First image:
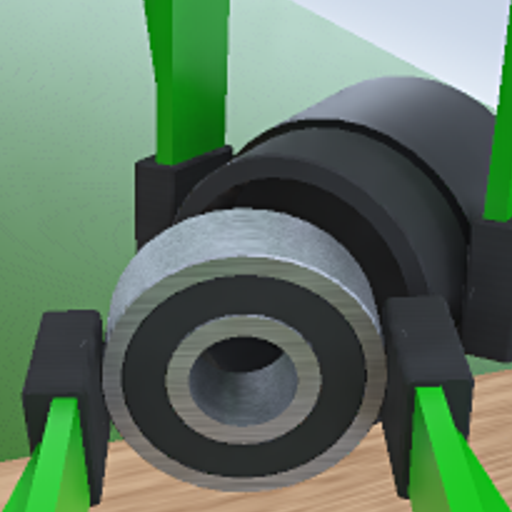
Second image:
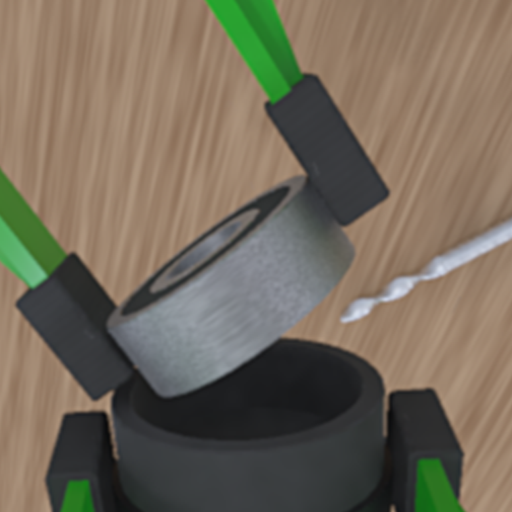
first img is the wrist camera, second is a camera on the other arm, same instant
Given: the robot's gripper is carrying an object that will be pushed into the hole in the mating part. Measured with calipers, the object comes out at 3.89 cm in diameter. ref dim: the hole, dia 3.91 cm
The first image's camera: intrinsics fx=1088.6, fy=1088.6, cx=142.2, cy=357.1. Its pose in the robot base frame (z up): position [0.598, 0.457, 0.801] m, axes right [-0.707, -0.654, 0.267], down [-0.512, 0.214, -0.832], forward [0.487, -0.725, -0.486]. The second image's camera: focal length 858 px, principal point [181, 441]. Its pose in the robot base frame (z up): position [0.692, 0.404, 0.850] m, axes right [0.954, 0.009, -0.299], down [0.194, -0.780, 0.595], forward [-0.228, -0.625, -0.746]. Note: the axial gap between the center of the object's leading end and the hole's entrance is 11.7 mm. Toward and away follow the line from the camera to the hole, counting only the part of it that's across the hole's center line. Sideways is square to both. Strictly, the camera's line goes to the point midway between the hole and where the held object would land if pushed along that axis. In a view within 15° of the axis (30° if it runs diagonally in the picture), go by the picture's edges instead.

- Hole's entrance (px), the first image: [290, 301]
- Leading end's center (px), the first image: [241, 330]
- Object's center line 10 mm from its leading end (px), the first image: [242, 368]
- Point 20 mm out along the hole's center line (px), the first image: [221, 356]
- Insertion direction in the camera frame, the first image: [0.57, -0.41, 0.71]
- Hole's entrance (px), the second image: [245, 386]
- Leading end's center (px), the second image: [251, 318]
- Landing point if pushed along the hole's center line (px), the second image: [255, 384]
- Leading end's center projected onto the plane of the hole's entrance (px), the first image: [279, 300]

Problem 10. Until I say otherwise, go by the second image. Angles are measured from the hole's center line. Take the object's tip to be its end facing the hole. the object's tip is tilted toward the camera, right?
yes

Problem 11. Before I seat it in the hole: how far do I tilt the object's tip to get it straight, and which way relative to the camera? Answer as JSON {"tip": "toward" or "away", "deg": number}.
{"tip": "away", "deg": 4.7}

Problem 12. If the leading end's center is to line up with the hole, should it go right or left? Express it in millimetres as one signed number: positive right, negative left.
-1.7

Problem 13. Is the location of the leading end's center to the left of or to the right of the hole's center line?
Right

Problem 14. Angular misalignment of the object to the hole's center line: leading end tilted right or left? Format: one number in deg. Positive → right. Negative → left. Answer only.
31.5

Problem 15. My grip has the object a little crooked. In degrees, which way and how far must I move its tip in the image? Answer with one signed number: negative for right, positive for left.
31.5°

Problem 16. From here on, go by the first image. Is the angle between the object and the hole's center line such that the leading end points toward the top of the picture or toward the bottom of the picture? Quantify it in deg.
25.1° up

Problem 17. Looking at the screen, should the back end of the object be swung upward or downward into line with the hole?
upward
